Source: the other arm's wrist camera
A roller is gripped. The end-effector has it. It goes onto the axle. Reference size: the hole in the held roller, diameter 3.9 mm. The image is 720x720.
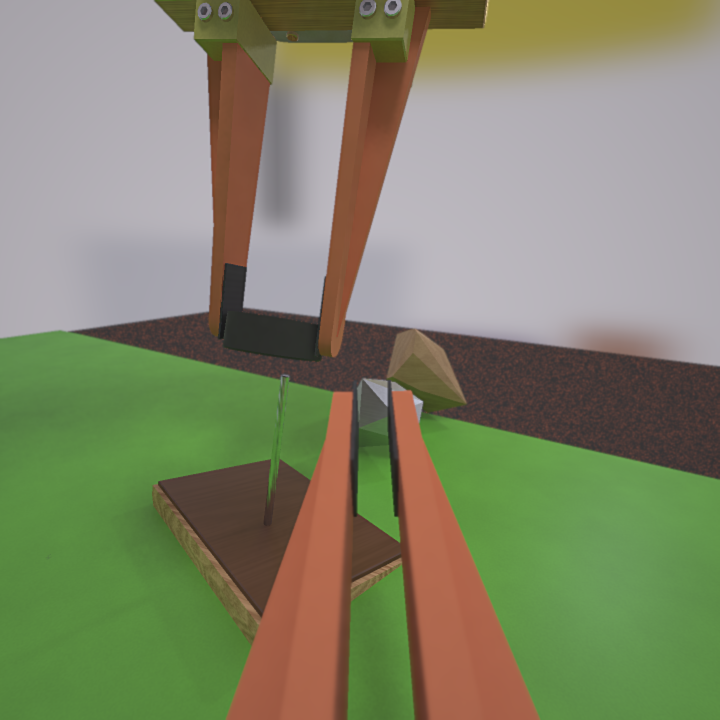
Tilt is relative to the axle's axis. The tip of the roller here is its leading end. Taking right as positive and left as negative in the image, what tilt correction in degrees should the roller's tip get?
2°
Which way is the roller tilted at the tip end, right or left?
Left
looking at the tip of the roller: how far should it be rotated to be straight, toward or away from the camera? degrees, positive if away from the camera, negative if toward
+7°
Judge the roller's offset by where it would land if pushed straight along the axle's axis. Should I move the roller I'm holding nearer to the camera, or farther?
I should move it nearer.
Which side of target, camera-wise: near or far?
Far.
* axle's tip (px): [285, 375]
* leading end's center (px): [272, 354]
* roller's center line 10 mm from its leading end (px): [276, 330]
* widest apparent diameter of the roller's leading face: 100 px
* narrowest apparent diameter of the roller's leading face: 5 px
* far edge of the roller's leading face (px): [273, 352]
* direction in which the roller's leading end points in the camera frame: [-0.15, 0.99, 0.03]
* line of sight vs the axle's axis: 78°
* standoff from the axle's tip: 7.4 mm
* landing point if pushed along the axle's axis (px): [270, 372]
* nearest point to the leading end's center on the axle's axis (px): [287, 357]
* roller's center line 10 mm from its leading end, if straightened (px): [275, 330]
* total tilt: 7°
